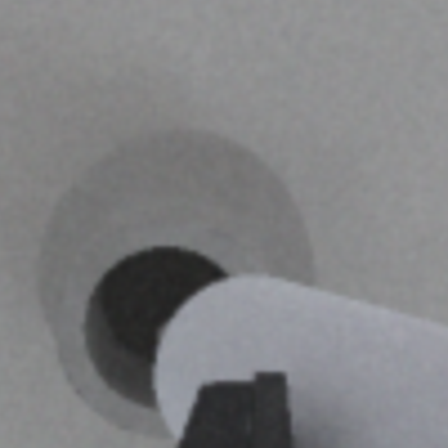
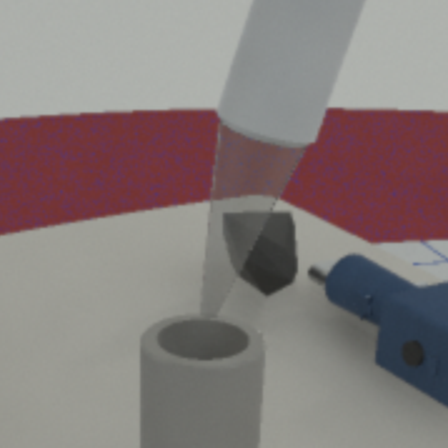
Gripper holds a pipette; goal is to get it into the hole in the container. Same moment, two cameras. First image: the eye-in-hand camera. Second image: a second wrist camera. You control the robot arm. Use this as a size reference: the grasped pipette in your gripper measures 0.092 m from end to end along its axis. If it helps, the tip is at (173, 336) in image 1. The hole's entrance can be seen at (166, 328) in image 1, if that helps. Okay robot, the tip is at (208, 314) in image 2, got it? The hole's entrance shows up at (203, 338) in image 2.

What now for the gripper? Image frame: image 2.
Tilt the pipette's back end 12 deg to the left, pivoting on its tip. Shift the pipette 1 mm to the left. Then slide it straight in.
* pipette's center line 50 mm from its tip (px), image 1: (337, 414)
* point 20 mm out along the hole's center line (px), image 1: (160, 361)
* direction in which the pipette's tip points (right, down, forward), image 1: [-0.29, -0.10, 0.95]
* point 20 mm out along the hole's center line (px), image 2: (210, 203)
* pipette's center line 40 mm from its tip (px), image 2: (295, 37)
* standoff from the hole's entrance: 4 mm
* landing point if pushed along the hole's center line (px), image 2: (206, 339)
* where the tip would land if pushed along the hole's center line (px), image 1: (174, 330)
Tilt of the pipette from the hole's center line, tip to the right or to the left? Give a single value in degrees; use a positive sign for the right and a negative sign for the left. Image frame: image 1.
-12
